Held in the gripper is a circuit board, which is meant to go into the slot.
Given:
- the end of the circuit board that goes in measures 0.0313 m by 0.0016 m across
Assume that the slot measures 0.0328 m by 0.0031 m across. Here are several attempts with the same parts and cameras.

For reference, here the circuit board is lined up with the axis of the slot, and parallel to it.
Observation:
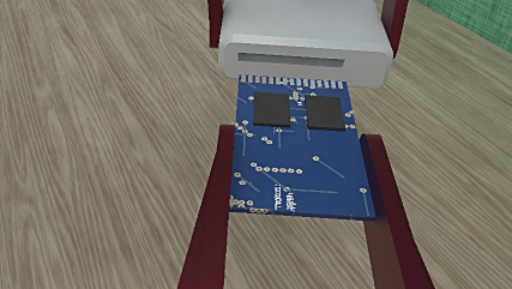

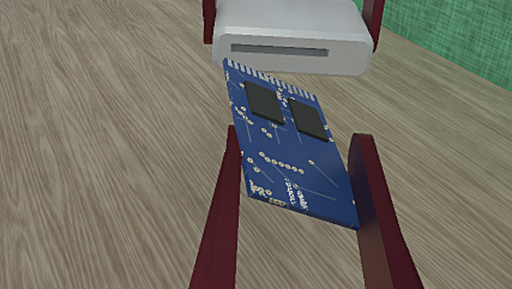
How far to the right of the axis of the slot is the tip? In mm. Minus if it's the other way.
-3.7

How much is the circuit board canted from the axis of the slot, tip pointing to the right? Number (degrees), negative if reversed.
-7

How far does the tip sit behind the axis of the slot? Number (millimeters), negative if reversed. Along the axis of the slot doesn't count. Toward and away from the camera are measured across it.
-3.3
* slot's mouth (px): [279, 50]
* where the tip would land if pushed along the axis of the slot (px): [267, 42]

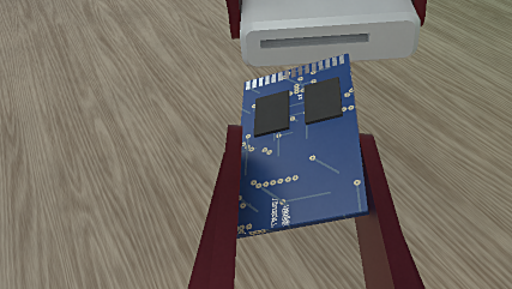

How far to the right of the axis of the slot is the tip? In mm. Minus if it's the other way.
-6.4

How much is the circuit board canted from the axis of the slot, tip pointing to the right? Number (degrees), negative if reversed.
3

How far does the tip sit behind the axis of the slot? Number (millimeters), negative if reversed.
1.4
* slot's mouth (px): [314, 41]
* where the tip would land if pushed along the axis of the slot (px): [293, 47]

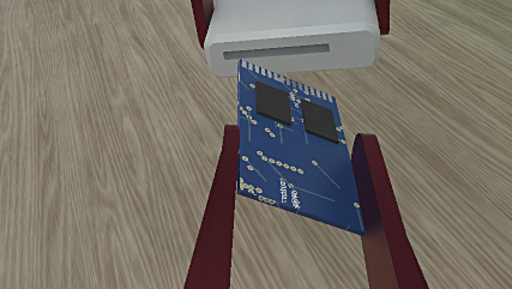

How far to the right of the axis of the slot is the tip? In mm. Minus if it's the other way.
4.2

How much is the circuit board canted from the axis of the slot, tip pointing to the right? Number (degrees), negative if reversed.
-6

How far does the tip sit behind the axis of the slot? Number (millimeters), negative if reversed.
1.8
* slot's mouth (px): [275, 52]
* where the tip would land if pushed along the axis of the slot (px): [288, 57]

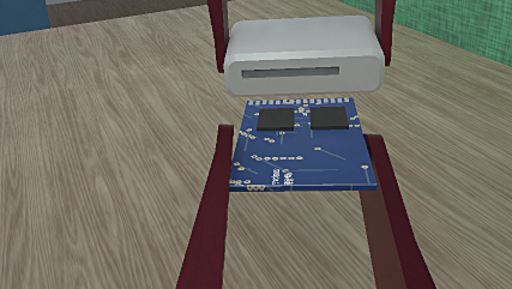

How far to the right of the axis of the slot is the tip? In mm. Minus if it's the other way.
2.5

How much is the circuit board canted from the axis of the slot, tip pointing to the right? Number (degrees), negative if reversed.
1

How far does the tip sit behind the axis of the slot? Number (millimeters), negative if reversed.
-1.1
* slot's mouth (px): [290, 72]
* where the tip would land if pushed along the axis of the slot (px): [297, 69]
